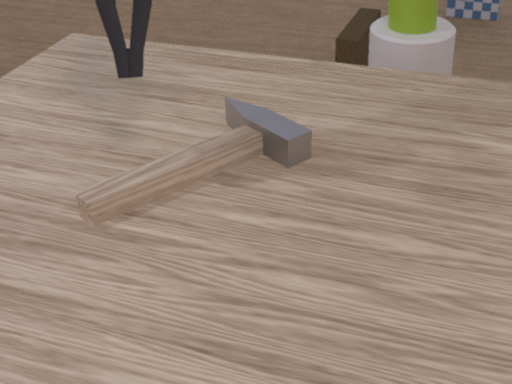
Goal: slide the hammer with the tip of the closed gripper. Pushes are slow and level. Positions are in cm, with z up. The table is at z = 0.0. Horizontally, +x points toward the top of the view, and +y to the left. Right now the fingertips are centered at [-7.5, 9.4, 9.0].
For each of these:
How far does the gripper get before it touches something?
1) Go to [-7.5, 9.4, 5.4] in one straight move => All the way
